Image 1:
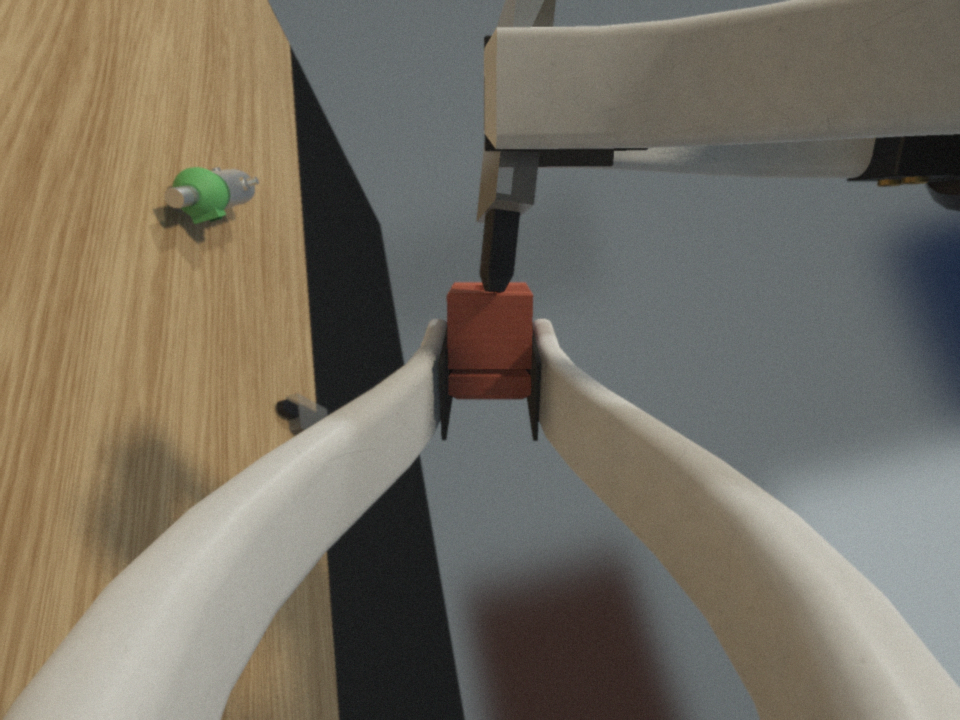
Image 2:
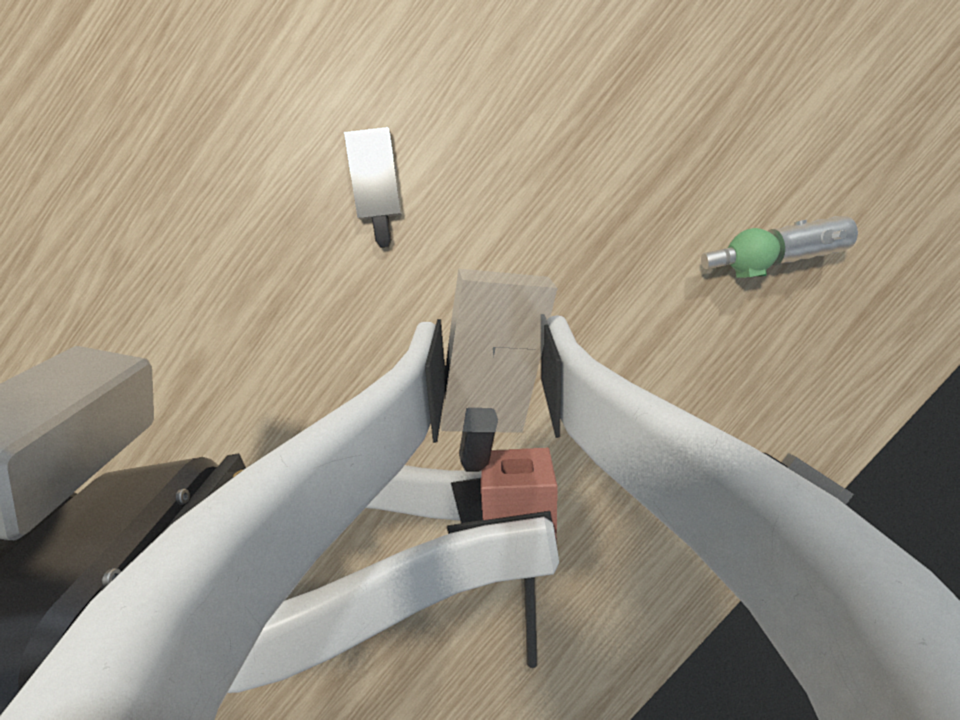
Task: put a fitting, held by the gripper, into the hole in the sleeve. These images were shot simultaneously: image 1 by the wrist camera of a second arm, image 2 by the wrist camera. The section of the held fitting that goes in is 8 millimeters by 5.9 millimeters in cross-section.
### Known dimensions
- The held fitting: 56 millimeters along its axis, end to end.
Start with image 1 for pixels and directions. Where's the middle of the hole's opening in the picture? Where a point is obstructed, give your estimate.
(489, 287)
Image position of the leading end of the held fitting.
(494, 291)
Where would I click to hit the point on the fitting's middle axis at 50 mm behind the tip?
(520, 34)
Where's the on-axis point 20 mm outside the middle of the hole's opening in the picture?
(490, 194)
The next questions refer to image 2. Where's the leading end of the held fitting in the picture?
(471, 467)
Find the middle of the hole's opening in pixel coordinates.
(517, 466)
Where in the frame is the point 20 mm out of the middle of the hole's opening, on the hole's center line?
(515, 403)
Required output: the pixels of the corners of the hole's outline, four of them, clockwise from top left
(500, 459), (532, 458), (534, 473), (501, 474)
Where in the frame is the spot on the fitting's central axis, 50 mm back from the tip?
(503, 302)
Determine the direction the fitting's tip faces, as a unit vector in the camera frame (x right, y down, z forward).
[-0.15, 0.86, 0.48]
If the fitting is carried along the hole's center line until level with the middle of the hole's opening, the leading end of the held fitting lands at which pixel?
(472, 469)
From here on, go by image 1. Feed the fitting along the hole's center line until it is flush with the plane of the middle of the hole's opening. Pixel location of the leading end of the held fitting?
(494, 295)
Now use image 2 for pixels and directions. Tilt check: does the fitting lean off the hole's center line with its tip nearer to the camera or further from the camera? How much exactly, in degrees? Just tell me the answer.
Further, 5.9 degrees
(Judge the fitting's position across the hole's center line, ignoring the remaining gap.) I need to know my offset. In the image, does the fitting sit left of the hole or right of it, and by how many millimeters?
Left of it, 12.6 mm
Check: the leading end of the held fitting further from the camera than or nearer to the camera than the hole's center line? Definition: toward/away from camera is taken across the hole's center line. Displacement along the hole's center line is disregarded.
Nearer
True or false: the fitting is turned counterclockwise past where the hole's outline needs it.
True
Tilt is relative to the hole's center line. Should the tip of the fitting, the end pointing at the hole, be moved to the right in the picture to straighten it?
Yes
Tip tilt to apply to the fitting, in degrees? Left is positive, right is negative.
-11.6°
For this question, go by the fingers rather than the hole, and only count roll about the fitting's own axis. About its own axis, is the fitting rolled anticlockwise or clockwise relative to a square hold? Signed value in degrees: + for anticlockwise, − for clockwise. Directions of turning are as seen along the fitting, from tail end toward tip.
9.5
